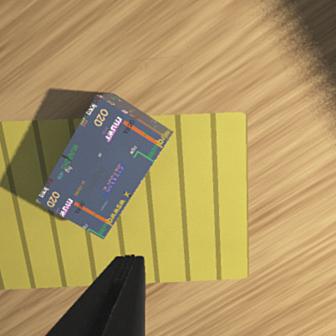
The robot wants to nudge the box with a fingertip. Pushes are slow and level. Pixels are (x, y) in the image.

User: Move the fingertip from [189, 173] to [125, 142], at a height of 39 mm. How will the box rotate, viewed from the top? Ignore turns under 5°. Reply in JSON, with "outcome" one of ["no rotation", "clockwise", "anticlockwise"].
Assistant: {"outcome": "anticlockwise"}

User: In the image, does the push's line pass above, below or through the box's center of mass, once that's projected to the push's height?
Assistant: Above it

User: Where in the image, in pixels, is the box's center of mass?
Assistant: [108, 164]

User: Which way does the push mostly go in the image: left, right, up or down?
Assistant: left
